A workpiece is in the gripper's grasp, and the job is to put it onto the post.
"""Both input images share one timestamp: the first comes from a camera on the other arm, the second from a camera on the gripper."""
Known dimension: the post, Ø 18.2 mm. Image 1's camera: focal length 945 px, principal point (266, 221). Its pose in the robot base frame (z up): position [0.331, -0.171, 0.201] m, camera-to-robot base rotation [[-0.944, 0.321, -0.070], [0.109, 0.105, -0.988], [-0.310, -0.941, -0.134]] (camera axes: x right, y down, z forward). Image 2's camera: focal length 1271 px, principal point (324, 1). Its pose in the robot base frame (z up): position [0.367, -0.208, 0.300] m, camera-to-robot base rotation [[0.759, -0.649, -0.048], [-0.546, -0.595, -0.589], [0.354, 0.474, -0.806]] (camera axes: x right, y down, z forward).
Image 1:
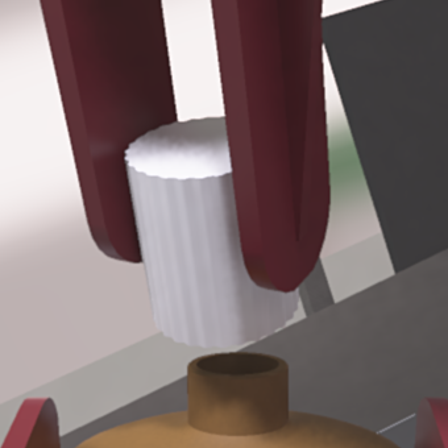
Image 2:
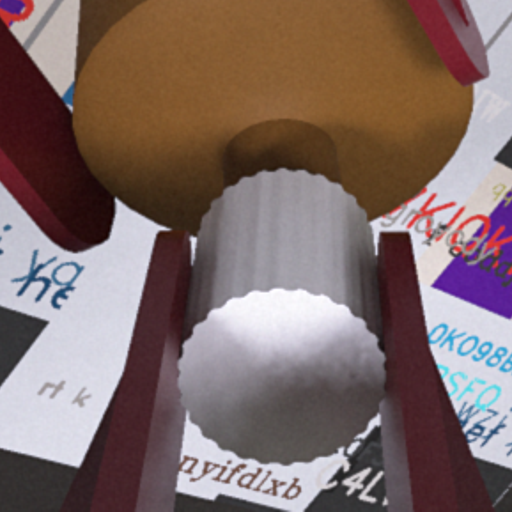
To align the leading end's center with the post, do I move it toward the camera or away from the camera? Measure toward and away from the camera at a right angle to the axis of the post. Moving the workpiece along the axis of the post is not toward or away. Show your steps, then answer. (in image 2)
Image 2: leading end at (285, 248), post at (284, 209)
Image 1: leading end at (226, 305), post at (238, 363)
Let g be the gap along the axis, d the offset away from image 2's camera, and s the offset to the right in image 2
s ≈ -0.4 mm
In image 2 it looks 5.5 mm out along the axis: 0.77 g + 0.64 d = 5.5
In image 1 it looks 10.0 mm out along the axis: 0.97 g + 0.23 d + 0.11 s = 10.0
Solving: g = 11.6 mm, d = -5.4 mm
Answer: away
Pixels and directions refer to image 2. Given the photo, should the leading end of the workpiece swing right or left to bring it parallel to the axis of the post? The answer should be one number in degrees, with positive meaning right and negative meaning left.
-4
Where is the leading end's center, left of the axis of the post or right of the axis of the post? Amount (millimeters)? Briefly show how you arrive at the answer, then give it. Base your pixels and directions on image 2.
Leading end at (285, 248), post at (284, 209)
Gap along the axis ≈ 11.6 mm
Pushed straight on, it lands at (280, 186)
Its miss has a component of 2.4 px left
Scale that way ≈ 6.63 px/mm
Offset = 2.4 / 6.63 = 0.4 mm
Answer: 0.4 mm left
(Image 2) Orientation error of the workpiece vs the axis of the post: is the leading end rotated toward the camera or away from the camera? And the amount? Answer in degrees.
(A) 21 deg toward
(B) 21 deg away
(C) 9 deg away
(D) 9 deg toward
B
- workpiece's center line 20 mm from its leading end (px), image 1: (212, 202)
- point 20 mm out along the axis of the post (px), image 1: (238, 253)
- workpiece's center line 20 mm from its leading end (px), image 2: (283, 330)
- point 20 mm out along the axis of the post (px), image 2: (294, 319)
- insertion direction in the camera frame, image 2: [-0.10, -0.65, 0.75]
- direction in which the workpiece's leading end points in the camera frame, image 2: [-0.01, -0.34, 0.94]
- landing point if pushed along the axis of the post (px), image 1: (226, 370)
